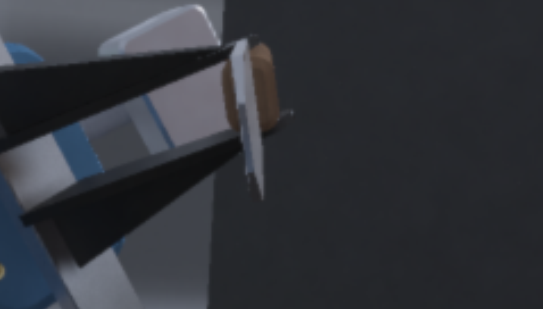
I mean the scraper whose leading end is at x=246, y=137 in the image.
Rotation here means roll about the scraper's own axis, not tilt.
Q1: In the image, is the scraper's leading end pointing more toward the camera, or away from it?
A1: toward
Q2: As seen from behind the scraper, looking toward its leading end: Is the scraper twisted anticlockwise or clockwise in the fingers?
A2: anticlockwise
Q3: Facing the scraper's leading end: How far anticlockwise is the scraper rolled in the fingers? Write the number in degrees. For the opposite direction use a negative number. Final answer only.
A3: -17
